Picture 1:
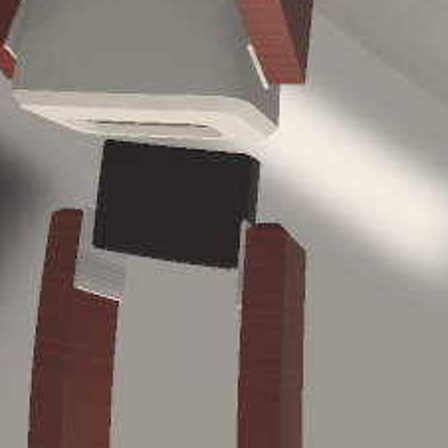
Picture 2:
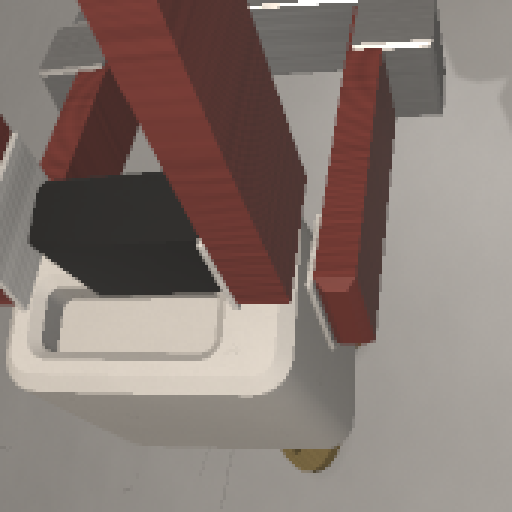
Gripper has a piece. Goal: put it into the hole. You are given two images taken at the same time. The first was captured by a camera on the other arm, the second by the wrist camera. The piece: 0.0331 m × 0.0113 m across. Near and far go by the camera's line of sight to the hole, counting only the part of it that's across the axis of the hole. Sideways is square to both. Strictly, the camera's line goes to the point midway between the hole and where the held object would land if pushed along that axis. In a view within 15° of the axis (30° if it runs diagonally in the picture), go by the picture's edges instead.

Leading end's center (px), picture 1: (181, 150)
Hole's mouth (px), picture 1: (141, 128)
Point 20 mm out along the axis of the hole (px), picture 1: (135, 216)
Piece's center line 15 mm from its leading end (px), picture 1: (173, 221)
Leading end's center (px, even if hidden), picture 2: (184, 263)
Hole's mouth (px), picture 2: (122, 315)
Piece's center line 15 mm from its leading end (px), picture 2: (146, 227)
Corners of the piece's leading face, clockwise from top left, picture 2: (106, 239), (276, 229), (272, 288), (98, 294)
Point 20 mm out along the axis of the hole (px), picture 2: (70, 275)
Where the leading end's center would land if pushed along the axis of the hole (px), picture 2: (196, 274)
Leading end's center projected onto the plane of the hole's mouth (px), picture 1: (183, 124)
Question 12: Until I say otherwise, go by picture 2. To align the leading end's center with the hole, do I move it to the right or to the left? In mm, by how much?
13.0 mm left
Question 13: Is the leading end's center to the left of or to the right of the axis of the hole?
Right
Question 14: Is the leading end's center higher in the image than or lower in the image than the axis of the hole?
Higher
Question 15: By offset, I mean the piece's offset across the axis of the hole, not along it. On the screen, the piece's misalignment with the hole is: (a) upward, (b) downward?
(a) upward
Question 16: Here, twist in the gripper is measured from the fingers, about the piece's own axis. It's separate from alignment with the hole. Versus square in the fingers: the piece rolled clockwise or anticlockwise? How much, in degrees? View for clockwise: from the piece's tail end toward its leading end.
0°
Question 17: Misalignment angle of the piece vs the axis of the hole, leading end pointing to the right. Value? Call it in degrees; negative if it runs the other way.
3
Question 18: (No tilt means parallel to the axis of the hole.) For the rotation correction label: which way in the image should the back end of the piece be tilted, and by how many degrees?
Right, 3°
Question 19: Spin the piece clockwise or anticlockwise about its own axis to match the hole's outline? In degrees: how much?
0°
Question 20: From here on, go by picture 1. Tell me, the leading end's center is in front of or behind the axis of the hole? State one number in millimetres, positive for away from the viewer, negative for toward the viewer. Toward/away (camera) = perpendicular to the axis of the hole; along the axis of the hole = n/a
-12.0
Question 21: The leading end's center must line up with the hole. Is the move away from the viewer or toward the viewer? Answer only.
Away
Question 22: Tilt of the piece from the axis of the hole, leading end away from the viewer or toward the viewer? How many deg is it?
1° toward
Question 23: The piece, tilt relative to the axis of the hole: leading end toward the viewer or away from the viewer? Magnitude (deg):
1° toward
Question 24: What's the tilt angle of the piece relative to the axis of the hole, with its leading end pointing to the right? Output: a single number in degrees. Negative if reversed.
3
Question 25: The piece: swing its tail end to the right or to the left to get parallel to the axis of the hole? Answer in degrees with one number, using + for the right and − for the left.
3
